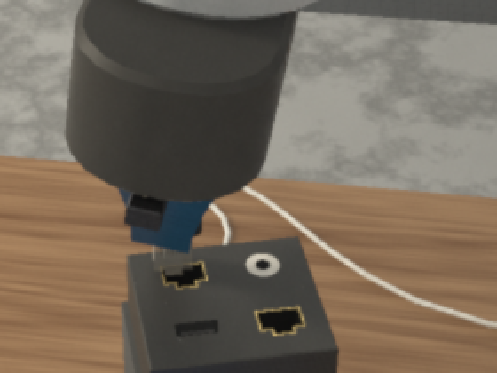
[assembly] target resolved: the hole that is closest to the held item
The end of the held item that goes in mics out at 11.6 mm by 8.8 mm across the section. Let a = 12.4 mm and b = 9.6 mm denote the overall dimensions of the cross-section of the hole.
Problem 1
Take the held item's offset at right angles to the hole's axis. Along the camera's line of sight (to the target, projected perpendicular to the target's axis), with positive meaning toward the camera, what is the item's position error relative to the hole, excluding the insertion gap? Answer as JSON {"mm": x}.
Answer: {"mm": -3}
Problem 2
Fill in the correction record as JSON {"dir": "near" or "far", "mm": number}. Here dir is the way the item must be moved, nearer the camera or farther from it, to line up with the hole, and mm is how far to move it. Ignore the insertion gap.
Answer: {"dir": "near", "mm": 3}
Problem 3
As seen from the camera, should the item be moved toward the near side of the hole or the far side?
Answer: near
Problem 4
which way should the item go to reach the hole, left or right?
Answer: right
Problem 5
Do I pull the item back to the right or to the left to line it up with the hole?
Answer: right
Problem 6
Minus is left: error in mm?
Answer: -3 mm
